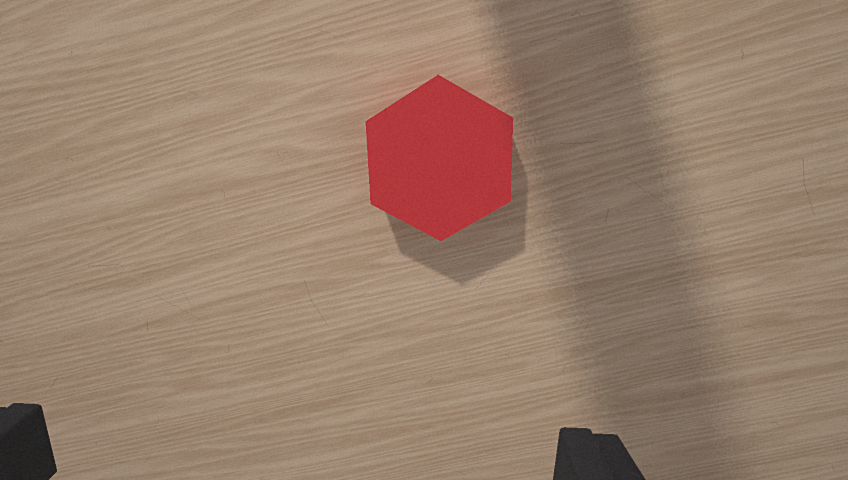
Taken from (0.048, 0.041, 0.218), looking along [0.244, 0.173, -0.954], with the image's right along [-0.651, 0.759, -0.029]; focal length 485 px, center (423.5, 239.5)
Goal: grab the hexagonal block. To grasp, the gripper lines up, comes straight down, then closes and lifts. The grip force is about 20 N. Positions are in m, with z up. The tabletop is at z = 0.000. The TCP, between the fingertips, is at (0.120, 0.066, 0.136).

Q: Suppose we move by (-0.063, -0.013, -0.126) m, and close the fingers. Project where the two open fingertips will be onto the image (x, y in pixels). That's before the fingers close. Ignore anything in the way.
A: (321, 120) and (571, 128)

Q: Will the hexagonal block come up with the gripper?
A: Yes

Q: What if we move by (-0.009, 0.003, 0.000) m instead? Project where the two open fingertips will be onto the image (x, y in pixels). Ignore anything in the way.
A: (83, 418) and (595, 441)

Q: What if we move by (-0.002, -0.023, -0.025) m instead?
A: (46, 313) and (468, 330)

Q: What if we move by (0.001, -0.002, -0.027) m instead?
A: (122, 364) and (523, 382)
